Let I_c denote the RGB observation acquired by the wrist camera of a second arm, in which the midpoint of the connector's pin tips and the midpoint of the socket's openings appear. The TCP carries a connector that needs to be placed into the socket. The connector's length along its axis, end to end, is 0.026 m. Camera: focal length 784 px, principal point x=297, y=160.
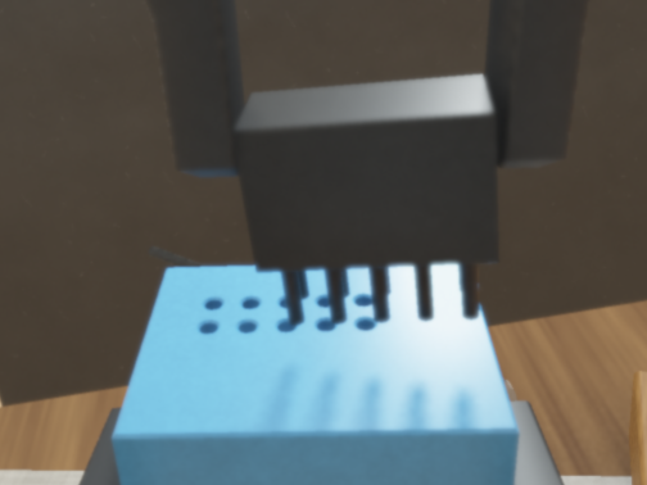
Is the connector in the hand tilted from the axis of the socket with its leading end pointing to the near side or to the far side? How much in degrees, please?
0°
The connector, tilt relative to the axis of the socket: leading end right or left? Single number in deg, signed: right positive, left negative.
5
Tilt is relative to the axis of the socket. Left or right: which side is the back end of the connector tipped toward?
Left
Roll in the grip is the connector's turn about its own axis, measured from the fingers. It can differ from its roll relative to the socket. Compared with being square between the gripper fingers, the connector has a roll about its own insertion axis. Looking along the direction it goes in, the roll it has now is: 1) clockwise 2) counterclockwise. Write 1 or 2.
1
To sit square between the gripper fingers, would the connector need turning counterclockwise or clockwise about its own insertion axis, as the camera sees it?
Counterclockwise
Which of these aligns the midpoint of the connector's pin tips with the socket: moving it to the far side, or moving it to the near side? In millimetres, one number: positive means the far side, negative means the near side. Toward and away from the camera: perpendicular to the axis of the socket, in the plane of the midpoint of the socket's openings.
6.9
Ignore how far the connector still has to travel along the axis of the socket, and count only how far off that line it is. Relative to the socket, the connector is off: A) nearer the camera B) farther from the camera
A
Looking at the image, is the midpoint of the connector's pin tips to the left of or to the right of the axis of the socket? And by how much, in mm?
12.0 mm right
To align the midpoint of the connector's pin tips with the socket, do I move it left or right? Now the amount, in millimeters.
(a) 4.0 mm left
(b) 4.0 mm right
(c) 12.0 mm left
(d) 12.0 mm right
c
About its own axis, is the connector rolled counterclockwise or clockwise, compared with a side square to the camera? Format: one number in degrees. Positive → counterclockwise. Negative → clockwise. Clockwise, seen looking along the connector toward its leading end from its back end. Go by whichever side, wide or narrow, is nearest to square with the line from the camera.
-5
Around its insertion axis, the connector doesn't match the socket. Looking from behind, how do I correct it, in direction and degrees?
Counter-clockwise by 5°
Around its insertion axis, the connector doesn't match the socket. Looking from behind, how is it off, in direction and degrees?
Clockwise by 5°
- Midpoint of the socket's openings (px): x=287, y=313
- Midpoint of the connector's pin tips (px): x=382, y=304
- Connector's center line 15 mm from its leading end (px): x=371, y=195
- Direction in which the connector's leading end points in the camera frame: [0.13, 0.90, 0.42]
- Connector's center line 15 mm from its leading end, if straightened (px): x=382, y=194
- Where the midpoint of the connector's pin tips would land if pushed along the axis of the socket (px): x=382, y=344
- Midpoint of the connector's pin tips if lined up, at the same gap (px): x=284, y=275
